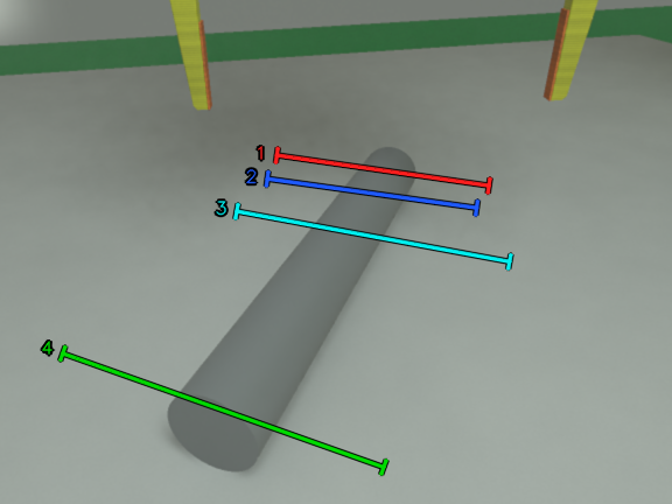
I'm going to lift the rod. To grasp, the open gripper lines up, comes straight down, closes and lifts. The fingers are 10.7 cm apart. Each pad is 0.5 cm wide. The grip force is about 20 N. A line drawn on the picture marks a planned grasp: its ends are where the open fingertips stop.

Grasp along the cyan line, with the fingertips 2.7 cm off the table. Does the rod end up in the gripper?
No.
